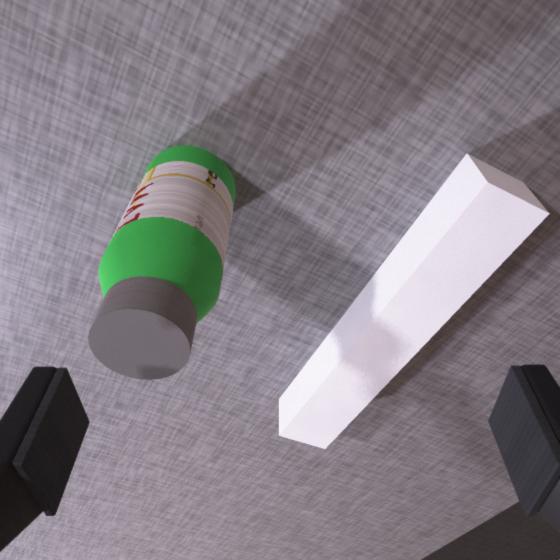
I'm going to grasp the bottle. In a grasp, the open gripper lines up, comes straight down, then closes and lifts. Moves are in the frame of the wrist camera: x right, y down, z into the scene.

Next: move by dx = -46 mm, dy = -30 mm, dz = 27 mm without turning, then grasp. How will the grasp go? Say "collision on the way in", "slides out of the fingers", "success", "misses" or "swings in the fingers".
success
